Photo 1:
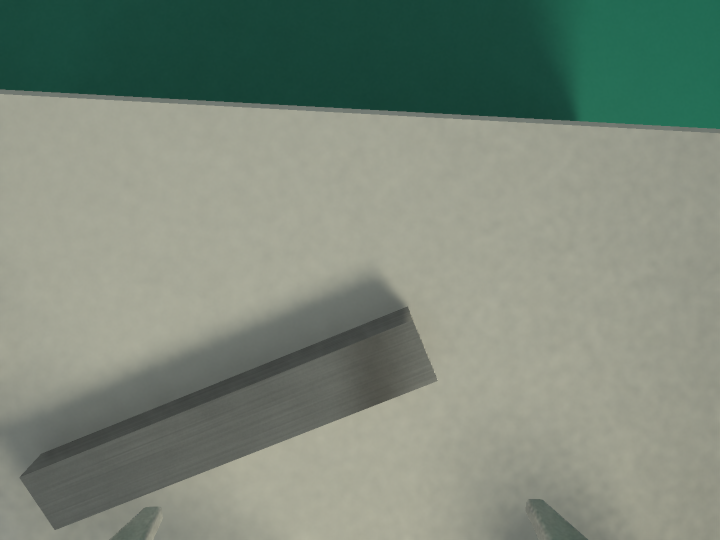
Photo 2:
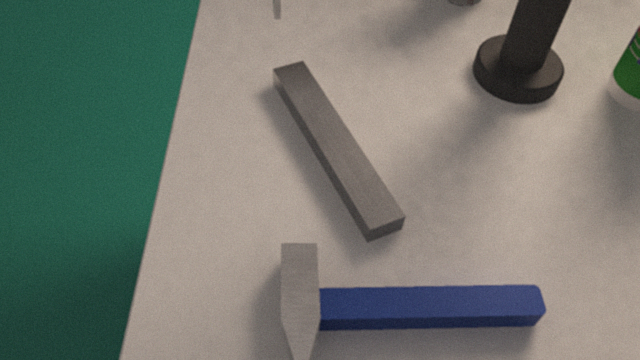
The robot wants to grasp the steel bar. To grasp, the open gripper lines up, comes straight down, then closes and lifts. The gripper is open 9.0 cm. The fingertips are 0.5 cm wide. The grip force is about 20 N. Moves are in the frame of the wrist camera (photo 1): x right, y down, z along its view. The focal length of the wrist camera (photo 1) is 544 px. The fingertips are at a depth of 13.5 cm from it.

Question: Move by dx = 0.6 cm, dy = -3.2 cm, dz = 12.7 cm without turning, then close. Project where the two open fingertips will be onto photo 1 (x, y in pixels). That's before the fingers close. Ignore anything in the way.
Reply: (270, 327) and (457, 325)

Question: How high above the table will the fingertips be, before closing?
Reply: 0.7 cm

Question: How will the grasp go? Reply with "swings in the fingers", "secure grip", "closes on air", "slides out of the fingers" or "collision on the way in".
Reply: slides out of the fingers

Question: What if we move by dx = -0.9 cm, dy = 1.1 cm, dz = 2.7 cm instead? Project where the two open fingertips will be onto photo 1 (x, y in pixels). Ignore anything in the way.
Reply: (164, 509) and (467, 503)

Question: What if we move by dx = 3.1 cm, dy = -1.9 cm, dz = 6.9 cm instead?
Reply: (313, 380) and (552, 376)
